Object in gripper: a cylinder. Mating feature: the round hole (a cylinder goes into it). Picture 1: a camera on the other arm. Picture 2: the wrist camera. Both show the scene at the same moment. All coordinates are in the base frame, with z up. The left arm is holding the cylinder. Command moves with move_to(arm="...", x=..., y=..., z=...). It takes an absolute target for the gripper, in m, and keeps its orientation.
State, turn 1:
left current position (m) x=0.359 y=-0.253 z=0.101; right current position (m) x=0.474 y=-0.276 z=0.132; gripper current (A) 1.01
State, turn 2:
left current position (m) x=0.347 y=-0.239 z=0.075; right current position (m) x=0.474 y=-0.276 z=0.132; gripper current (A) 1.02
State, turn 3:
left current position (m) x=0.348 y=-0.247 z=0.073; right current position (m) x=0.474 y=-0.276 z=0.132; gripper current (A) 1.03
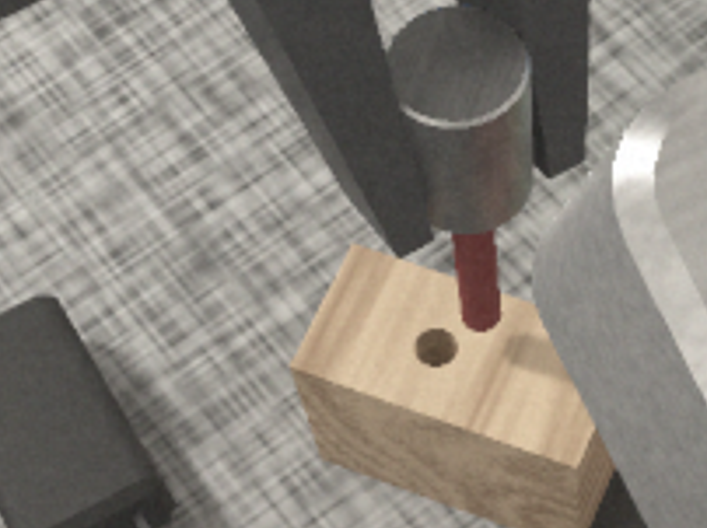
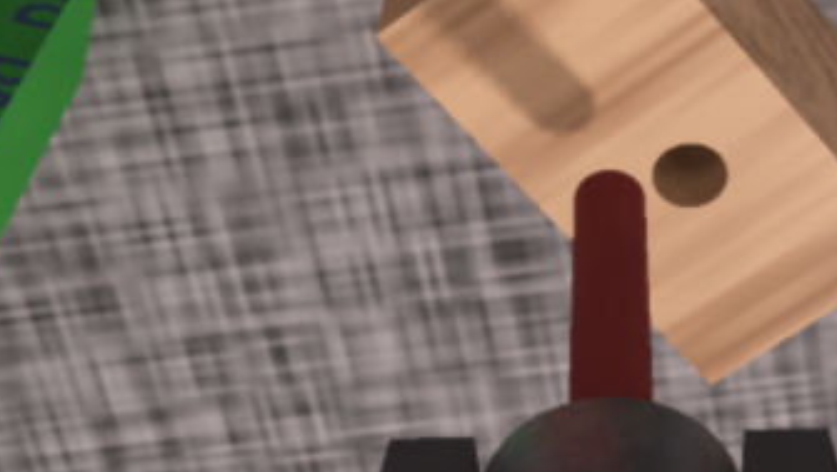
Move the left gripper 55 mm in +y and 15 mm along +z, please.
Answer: move_to(arm="left", x=0.348, y=-0.192, z=0.088)
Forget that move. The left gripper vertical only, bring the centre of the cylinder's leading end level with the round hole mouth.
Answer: move_to(arm="left", x=0.348, y=-0.247, z=0.066)
